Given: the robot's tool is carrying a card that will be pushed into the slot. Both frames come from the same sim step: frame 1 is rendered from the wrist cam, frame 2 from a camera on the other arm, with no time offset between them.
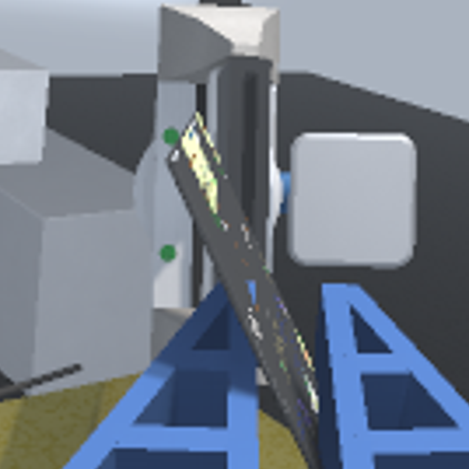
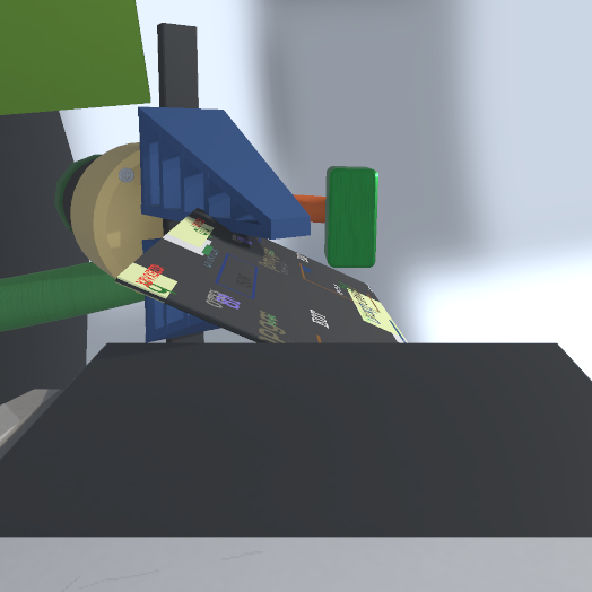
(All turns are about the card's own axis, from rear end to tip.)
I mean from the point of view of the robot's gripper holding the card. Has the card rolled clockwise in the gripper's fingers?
No
